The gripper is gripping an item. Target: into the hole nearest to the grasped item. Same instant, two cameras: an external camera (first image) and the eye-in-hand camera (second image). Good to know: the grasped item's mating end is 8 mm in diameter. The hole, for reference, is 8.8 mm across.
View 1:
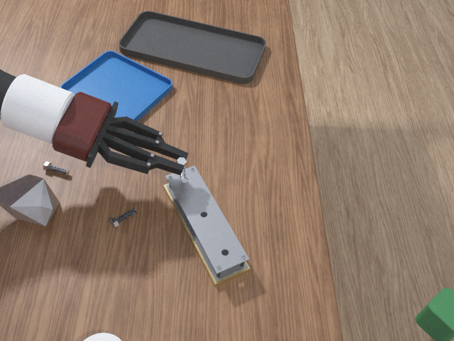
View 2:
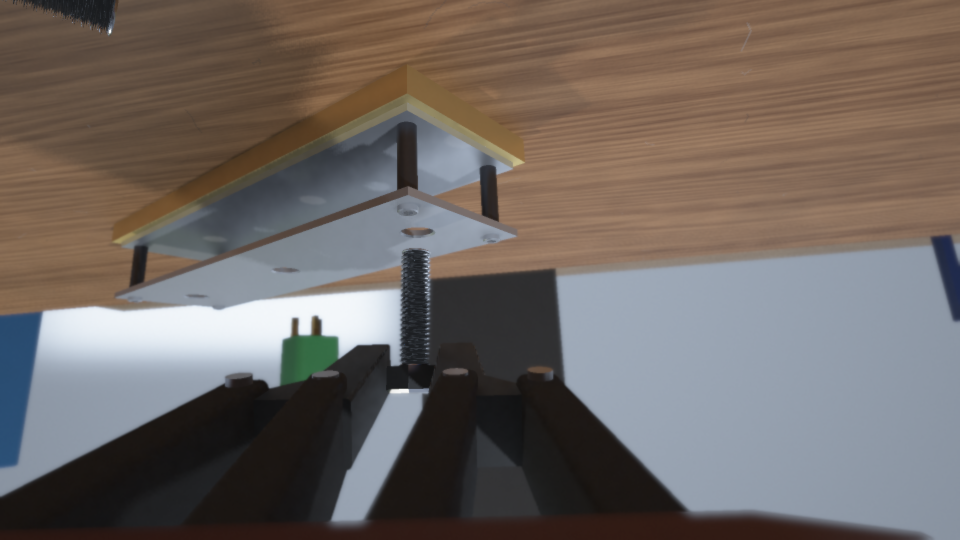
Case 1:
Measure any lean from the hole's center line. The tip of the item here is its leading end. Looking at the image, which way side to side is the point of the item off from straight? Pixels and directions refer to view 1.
Right
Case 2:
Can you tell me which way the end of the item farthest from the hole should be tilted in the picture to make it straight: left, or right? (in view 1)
Right
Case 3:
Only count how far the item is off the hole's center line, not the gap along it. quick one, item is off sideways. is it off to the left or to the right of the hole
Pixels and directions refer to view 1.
to the left
